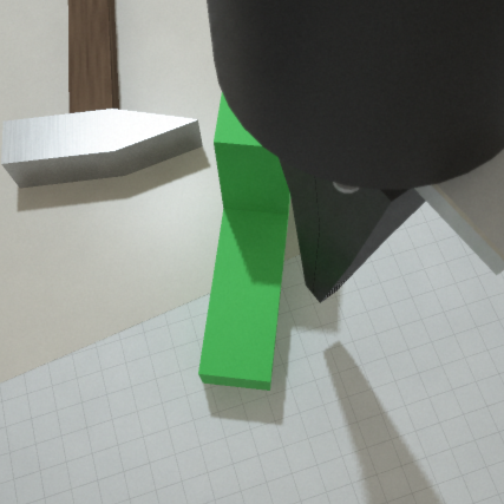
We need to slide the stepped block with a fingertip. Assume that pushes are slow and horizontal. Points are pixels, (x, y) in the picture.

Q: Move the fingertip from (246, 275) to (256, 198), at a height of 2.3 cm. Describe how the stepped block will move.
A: It slides along with almost no turn.
